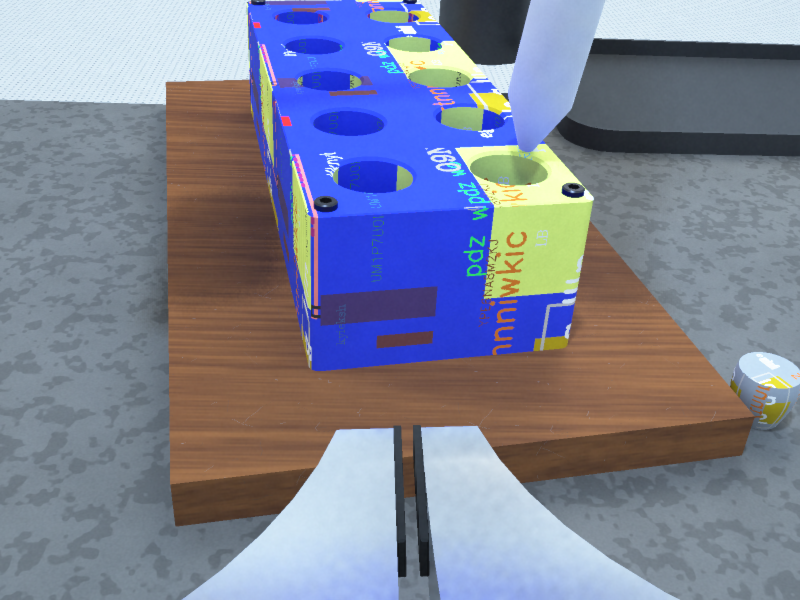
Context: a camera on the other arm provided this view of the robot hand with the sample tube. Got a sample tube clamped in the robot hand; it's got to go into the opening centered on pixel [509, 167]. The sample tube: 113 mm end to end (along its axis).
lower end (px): (526,147)
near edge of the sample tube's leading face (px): (525,151)
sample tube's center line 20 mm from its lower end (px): (541,93)
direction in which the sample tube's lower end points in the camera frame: [-0.14, 0.71, 0.69]
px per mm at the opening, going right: 3.2
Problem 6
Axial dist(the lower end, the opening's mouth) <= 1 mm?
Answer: yes
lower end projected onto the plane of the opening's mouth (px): (525,149)
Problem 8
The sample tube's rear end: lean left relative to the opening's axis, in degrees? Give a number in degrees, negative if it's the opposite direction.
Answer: -7.1
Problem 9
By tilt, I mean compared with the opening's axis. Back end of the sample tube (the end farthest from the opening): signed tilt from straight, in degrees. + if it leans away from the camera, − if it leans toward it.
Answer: -10.4°
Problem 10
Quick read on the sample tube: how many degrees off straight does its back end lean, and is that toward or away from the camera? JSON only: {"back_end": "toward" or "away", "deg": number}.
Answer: {"back_end": "toward", "deg": 10.4}
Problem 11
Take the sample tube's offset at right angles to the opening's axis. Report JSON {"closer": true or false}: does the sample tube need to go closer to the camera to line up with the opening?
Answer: {"closer": true}
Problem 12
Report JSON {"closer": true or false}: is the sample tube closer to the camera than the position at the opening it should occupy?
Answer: {"closer": false}
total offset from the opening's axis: 16.3 mm
